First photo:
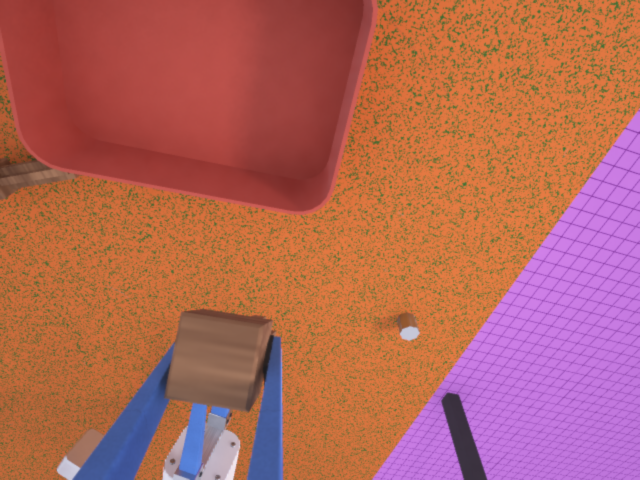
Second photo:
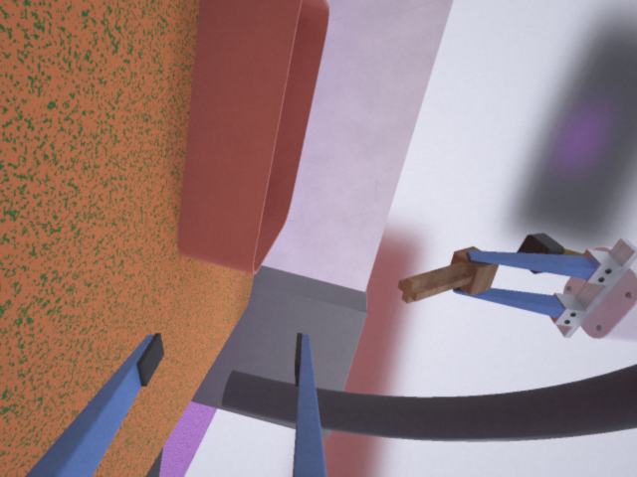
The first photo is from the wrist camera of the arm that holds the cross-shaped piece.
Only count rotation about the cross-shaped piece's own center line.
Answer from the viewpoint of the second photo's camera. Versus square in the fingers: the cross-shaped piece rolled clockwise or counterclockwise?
Counterclockwise
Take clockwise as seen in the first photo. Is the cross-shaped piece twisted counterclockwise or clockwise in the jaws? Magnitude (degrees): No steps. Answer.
9° clockwise
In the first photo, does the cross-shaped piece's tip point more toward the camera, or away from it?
Away
